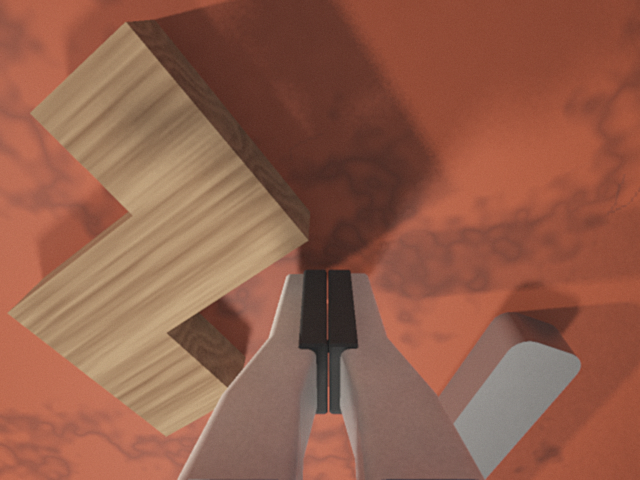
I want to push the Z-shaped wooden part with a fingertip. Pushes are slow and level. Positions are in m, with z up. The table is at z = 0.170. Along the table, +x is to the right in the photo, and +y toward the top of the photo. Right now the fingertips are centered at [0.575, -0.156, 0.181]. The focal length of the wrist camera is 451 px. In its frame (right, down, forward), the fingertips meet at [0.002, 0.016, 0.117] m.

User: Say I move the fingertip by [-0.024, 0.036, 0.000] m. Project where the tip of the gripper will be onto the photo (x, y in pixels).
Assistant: [221, 167]

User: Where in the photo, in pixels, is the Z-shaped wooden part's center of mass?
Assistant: [161, 261]

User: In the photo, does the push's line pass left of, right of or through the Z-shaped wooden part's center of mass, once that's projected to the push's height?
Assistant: Right of it

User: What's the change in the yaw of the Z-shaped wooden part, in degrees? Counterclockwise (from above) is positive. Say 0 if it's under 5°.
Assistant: 35
